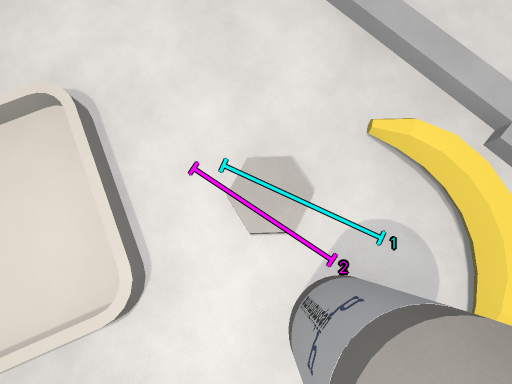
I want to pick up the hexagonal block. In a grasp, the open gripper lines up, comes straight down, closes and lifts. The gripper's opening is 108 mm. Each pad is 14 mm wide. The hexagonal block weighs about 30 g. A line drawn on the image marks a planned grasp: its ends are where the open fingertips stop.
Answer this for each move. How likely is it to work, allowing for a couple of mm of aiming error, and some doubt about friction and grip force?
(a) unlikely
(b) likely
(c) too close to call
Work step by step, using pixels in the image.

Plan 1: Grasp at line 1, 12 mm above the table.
Open fingertips: (223, 165) and (381, 238)
Way in: clear.
The fingers overlap it by 6 mm from their tips.
Width at the pads: 46 mm
Once gripped, the pads press on it head-on.
Weight: about 30 g
Center of mass: (269, 196), 5 mm horizontally from the middle of where it's gripped
The pads can hold that.
Answer: b
